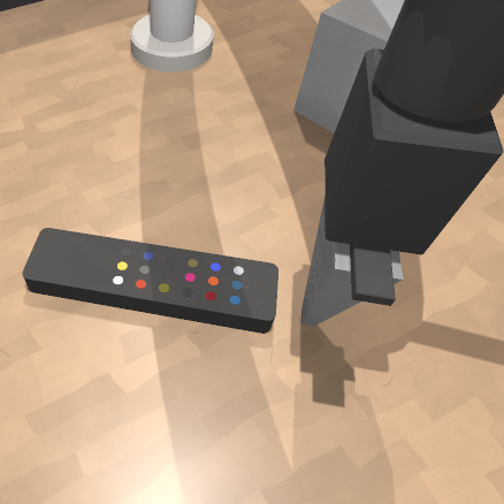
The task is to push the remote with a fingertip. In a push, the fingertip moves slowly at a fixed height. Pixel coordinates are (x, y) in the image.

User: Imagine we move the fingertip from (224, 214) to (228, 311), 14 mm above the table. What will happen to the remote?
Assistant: It slides, and turns clockwise by about 25° (seen from above).
